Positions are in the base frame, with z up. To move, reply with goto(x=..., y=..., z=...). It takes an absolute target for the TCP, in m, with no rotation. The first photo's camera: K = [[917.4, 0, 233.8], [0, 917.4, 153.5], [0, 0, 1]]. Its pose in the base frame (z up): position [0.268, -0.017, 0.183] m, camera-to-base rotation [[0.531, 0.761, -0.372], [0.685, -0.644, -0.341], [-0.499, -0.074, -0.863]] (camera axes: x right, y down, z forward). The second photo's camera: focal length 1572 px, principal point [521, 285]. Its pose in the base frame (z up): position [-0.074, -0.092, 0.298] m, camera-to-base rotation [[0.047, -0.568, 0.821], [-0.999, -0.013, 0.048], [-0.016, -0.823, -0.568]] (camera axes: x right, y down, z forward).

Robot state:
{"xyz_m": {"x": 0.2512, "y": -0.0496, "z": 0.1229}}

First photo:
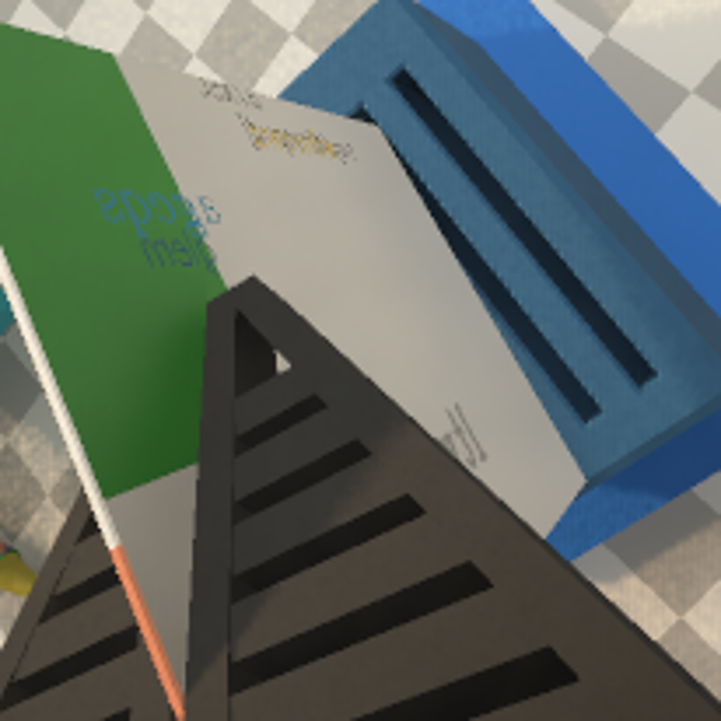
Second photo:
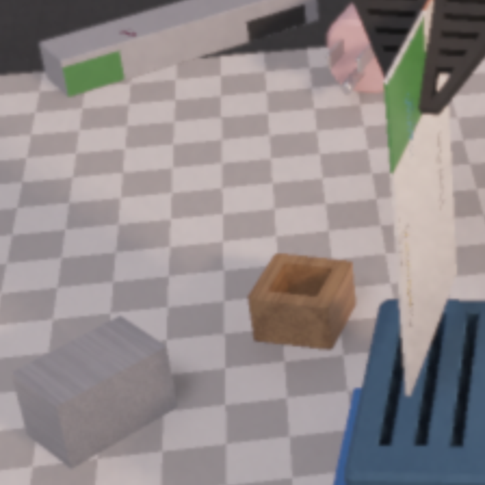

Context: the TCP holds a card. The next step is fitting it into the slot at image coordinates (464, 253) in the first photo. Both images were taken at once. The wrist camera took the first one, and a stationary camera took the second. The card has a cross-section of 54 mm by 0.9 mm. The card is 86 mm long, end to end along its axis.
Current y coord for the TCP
-0.0496
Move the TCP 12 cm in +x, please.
goto(x=0.3712, y=-0.0496, z=0.1229)
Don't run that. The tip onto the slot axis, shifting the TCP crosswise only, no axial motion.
goto(x=0.2450, y=-0.0493, z=0.1229)
